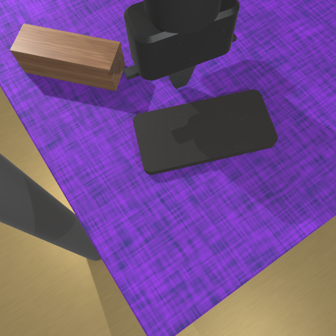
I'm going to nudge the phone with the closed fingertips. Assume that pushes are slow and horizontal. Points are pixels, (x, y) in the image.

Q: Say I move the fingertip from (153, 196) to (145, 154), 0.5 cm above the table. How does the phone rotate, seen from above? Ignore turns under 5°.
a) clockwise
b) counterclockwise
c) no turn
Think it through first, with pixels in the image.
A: In the image, it goes mostly up.
The center of mass is at (204, 130).
The push's line passes left of the center of mass.
Pushing up, left of the center of mass, turns it clockwise.
Answer: a
